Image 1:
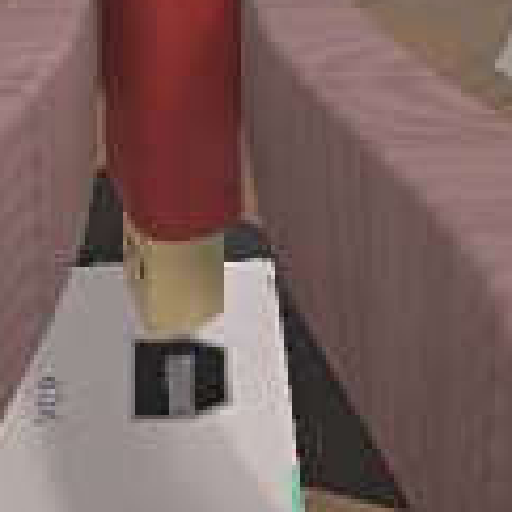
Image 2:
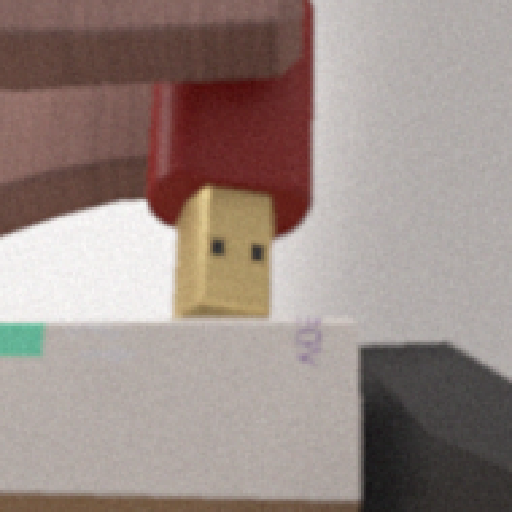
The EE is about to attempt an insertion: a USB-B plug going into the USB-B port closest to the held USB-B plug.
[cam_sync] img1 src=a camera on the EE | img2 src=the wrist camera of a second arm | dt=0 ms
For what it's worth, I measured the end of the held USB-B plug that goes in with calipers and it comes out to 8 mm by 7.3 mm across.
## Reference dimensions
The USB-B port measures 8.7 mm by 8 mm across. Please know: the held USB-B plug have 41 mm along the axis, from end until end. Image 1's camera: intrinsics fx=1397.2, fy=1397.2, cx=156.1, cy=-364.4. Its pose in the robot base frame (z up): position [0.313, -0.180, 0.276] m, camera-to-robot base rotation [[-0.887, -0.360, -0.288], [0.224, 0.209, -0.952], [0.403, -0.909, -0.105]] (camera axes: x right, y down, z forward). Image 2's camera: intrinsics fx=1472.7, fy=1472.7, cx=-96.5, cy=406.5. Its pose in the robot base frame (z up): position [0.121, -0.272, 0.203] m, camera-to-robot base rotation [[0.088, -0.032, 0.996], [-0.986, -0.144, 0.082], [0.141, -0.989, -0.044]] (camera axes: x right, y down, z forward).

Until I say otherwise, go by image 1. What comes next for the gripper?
Twist the USB-B plug 18° clockwise, as seen from its rear end. Shift the USB-B plug 0.4 cm toward the viewer. Then slide it straight in.
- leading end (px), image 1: (176, 302)
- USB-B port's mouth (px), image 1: (180, 376)
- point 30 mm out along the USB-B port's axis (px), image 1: (172, 79)
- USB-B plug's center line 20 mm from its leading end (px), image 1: (170, 110)
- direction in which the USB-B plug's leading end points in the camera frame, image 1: [0.03, 0.96, 0.27]
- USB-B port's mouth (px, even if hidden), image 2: (172, 366)
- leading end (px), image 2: (224, 326)
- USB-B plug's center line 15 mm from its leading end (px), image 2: (229, 183)
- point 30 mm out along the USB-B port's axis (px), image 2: (186, 88)
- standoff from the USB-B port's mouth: 0.4 cm
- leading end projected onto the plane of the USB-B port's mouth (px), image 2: (222, 367)
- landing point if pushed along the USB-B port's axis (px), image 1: (177, 340)
